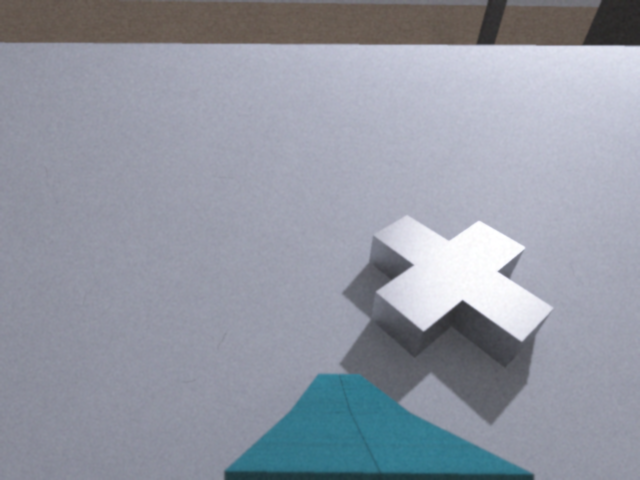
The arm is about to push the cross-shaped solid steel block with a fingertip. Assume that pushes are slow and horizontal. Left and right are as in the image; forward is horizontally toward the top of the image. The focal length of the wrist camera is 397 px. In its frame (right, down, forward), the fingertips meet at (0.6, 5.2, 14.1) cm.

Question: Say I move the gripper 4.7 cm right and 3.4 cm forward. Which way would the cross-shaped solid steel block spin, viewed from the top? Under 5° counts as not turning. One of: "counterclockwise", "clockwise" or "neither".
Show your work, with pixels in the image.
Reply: The push goes from (338, 385) to (446, 311).
In the image, it goes mostly right.
The center of mass is at (450, 282).
The push's line passes below the center of mass.
Pushing right, below the center of mass, turns it counterclockwise.
Answer: counterclockwise

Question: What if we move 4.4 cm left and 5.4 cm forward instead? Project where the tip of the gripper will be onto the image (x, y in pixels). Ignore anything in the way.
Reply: (237, 272)

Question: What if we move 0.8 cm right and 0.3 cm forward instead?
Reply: (359, 377)

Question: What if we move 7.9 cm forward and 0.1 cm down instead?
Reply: (332, 240)

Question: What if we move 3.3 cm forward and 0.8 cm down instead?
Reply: (334, 323)

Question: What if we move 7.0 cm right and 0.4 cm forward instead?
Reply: (528, 378)
